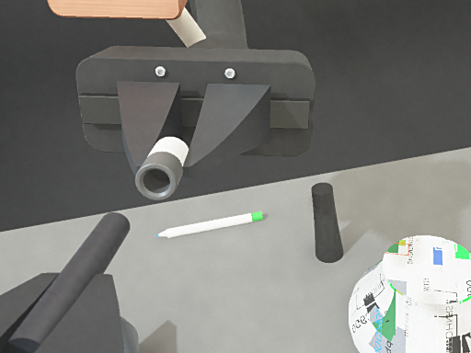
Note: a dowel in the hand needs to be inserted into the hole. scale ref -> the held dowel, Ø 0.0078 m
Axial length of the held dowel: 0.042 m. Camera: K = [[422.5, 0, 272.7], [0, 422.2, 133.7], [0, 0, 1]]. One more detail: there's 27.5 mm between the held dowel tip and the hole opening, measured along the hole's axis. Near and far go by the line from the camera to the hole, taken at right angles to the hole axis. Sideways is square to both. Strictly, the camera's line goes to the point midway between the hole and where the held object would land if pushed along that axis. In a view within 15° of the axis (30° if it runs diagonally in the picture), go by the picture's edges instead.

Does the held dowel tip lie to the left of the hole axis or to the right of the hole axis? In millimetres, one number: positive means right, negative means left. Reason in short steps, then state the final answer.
Tip at (115, 225), hole at (155, 182)
Gap along the axis ≈ 27.5 mm
Pushed straight in, it lands at (144, 177)
Its miss has a component of 12.2 px left
Scale that way ≈ 3.13 px/mm
Offset = 12.2 / 3.13 = 3.9 mm
Final answer: -3.9
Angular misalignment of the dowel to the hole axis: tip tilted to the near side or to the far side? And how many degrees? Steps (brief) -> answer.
If it were straight, the dowel would be seen about 38° from end-on
It's seen about 36° from end-on
Its rear end leans 38 - 36 = 2° to the near side, so its tip points to the far side
Final answer: Far side, 2°
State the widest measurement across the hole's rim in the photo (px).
28 px
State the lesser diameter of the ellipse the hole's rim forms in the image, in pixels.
24 px
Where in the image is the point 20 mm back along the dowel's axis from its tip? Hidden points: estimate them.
(82, 272)
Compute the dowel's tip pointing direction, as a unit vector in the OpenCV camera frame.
[0.00, -0.32, 0.95]
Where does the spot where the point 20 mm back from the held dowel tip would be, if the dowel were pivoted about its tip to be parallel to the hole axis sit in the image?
(84, 276)
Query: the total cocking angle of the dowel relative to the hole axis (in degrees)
2°
